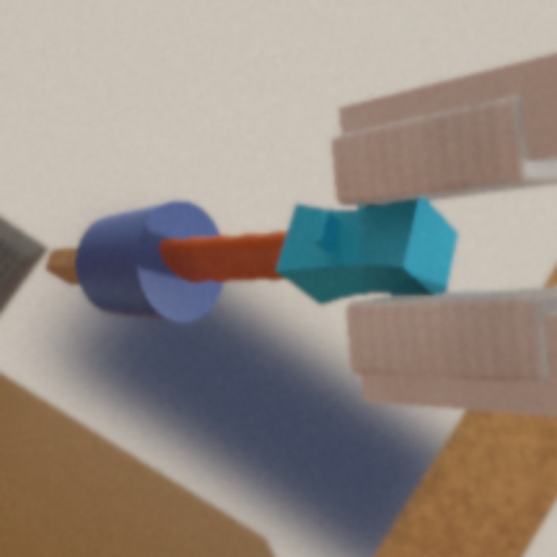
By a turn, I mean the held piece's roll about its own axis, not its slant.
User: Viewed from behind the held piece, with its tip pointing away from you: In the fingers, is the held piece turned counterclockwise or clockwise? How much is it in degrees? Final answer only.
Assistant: Clockwise, 30 degrees

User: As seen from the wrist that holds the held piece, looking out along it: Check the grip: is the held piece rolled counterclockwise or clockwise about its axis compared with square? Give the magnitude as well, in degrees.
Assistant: Clockwise, 30 degrees

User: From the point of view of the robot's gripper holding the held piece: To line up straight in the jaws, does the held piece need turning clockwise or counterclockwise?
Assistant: Counterclockwise
